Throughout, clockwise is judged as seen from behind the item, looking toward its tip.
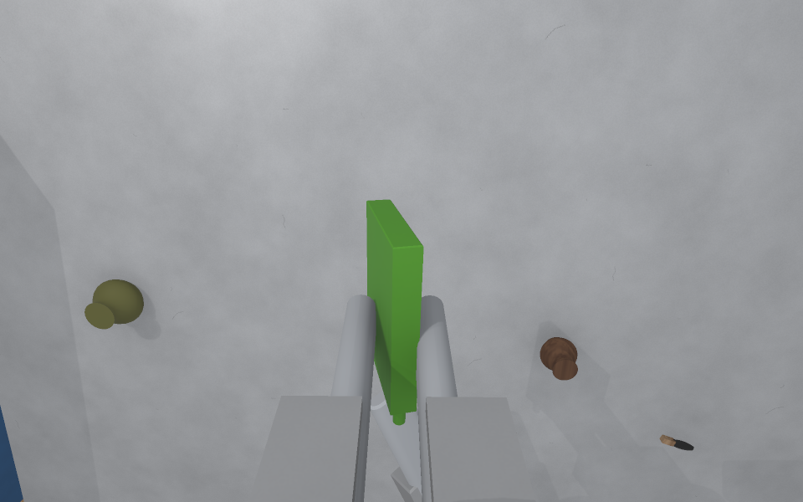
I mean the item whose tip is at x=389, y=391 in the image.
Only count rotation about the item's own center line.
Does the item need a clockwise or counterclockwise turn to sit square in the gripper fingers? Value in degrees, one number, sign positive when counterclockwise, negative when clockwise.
-13
